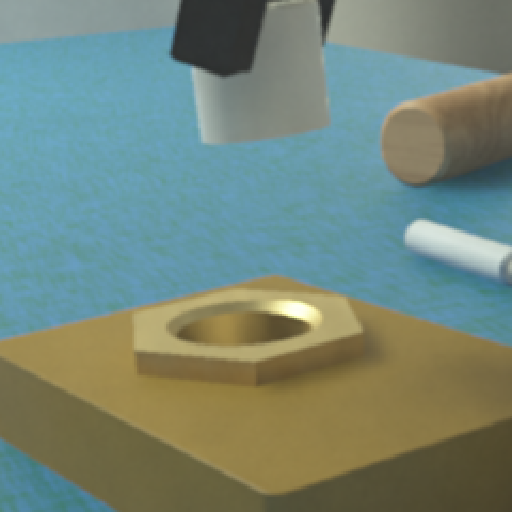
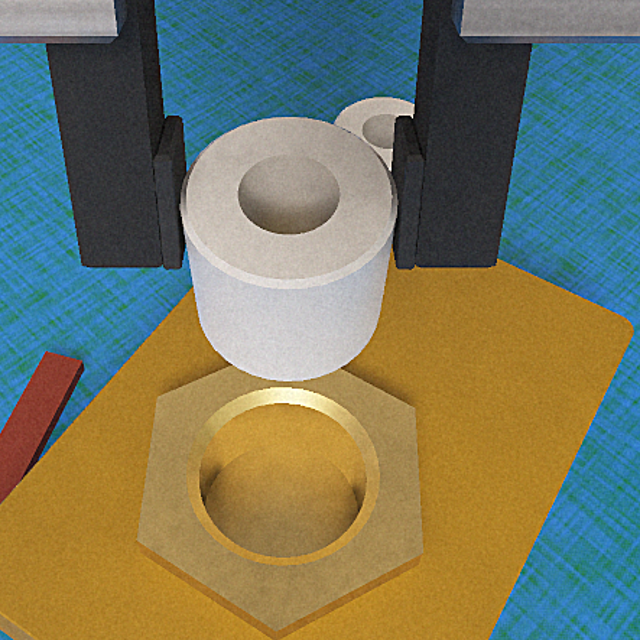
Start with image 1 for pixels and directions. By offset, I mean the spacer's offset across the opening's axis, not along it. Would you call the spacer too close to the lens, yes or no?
Yes
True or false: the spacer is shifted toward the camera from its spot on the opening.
True
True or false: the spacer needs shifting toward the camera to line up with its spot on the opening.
False
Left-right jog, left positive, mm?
6.6 mm
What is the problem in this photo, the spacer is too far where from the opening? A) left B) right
B
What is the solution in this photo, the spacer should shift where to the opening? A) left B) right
A
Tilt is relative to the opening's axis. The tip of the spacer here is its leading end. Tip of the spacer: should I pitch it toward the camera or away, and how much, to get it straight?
Away, 3°
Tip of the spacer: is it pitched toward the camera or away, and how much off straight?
Toward, 3°
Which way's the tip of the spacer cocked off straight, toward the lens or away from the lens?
Toward
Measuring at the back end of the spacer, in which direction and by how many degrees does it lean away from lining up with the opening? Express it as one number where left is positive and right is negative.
+4°
